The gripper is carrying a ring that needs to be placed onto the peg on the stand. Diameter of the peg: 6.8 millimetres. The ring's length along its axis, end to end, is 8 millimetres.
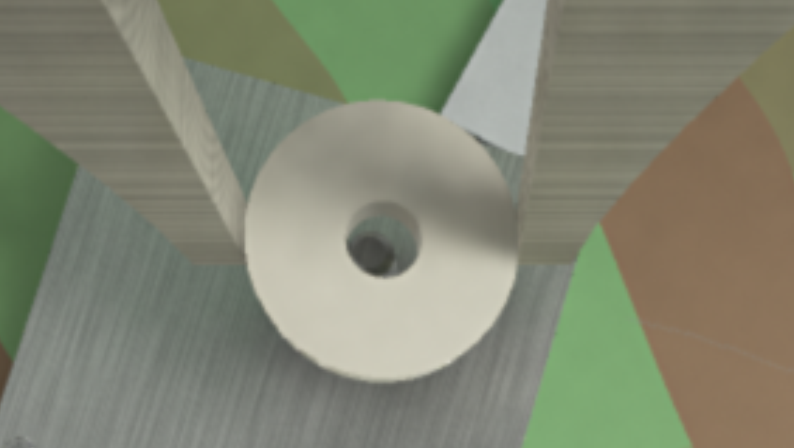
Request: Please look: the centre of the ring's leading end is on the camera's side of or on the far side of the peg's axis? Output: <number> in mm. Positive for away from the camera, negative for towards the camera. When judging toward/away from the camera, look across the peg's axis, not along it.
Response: -1.3
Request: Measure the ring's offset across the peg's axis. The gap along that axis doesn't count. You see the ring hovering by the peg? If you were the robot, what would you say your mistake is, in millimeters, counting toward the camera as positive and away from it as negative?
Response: +1.3 mm
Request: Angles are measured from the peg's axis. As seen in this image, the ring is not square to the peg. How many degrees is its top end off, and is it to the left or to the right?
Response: 4 degrees, to the right
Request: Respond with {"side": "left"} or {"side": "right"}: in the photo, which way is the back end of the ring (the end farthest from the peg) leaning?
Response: {"side": "right"}
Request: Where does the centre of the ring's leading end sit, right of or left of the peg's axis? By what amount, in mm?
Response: right, 1.6 mm
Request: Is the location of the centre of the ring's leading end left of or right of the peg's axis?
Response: right
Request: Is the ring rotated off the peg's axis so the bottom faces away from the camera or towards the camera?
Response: away
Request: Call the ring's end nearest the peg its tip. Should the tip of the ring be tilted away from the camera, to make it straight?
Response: No
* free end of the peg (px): (369, 252)
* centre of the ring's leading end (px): (381, 252)
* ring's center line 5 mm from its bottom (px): (382, 244)
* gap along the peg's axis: 2.7 mm
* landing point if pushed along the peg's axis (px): (382, 258)
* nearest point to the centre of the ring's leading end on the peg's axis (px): (368, 246)
